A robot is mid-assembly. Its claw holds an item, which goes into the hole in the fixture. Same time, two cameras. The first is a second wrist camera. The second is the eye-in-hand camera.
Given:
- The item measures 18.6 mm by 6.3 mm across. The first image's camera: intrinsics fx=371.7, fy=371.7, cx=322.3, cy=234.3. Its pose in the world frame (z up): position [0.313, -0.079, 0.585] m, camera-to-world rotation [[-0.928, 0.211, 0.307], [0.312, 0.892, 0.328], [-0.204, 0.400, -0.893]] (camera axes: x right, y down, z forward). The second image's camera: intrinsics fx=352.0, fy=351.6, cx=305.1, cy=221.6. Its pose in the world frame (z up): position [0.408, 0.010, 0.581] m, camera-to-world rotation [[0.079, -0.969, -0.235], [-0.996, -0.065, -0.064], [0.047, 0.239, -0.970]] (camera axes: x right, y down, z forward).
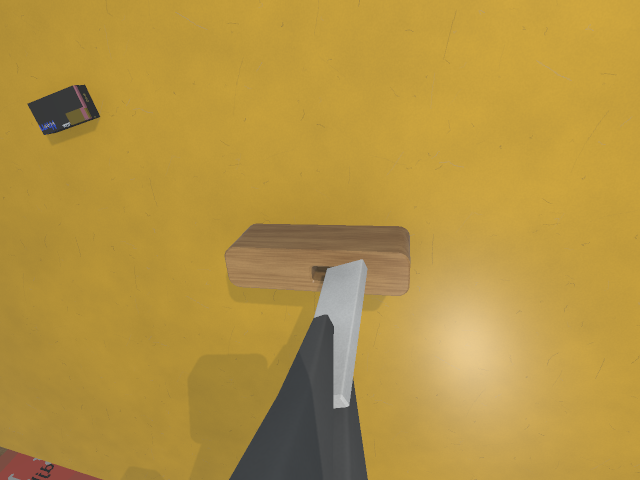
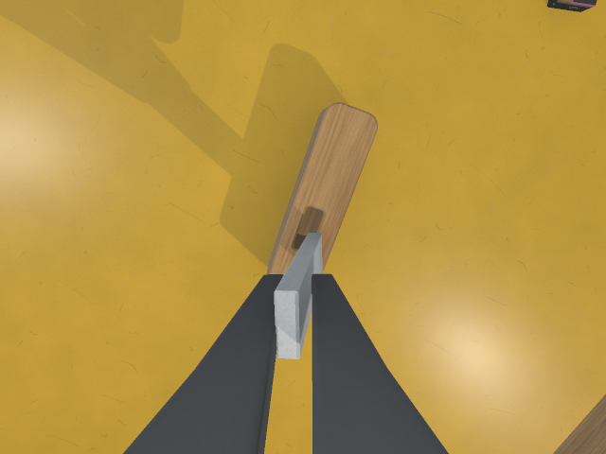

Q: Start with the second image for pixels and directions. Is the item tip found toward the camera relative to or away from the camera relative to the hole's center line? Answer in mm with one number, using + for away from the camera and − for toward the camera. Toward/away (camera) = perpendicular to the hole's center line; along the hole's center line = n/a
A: 10

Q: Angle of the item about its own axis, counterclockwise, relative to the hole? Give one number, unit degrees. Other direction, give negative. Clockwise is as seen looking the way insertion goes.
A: 20.6

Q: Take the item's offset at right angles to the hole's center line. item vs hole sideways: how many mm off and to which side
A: 1 mm, right

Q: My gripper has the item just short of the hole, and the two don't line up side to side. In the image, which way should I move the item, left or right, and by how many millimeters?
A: Left, 1 mm

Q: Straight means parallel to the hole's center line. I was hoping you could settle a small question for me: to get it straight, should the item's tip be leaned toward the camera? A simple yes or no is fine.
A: Yes

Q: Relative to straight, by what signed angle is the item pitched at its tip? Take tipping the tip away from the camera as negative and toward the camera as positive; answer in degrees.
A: -5.2°

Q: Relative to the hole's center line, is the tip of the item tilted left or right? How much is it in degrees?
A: Right, 9.3°

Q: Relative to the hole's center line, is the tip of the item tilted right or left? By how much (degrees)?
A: Right, 9.3°

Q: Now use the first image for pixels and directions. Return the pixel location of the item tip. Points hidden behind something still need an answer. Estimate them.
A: [347, 267]

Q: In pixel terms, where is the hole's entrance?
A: [331, 275]

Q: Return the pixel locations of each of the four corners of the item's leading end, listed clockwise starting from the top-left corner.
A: [328, 268], [362, 259], [366, 267], [333, 275]

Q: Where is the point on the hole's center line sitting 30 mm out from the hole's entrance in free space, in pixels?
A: [318, 311]

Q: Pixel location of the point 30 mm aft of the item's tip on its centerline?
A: [337, 315]

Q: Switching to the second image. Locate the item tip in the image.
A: [315, 252]

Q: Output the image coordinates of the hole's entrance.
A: [308, 230]

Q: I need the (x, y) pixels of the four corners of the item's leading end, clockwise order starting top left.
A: [309, 234], [320, 234], [320, 271], [310, 271]

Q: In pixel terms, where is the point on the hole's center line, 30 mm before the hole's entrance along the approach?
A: [313, 252]

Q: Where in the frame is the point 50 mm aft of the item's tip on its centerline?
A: [298, 297]

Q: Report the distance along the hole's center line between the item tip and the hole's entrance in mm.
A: 3 mm

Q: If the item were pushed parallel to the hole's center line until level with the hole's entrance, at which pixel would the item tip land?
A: [314, 250]

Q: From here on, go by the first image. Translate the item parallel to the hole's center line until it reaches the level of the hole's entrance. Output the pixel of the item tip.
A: [348, 265]
